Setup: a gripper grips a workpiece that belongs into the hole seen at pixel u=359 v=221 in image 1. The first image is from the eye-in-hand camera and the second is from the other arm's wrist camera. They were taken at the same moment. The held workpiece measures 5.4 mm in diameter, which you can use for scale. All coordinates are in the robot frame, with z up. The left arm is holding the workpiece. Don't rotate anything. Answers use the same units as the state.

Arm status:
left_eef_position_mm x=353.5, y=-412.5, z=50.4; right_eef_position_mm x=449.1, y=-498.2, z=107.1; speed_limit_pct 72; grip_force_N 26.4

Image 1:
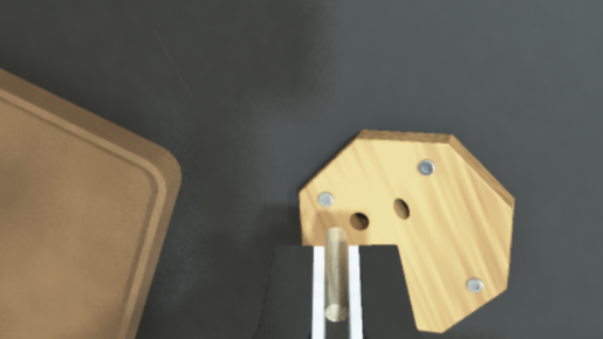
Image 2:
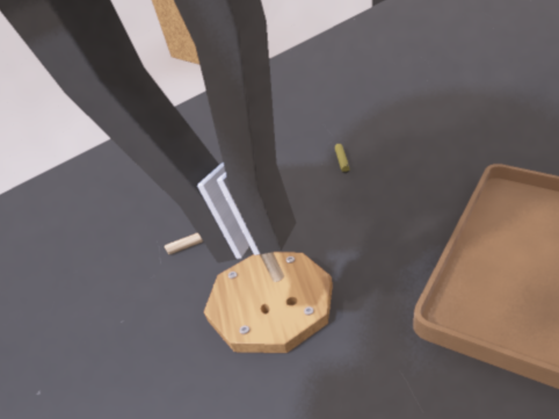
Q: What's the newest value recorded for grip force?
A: 26.4 N
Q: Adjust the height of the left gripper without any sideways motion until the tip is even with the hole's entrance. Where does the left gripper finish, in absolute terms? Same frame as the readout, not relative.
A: x=353.5, y=-412.5, z=26.3
